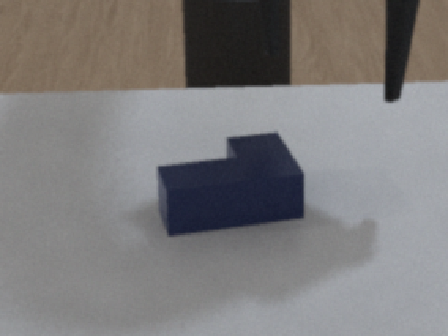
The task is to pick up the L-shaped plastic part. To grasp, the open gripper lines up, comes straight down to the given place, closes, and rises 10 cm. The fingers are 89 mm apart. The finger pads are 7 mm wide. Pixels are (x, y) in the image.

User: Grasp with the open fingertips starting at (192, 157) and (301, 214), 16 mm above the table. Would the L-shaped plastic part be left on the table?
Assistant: No
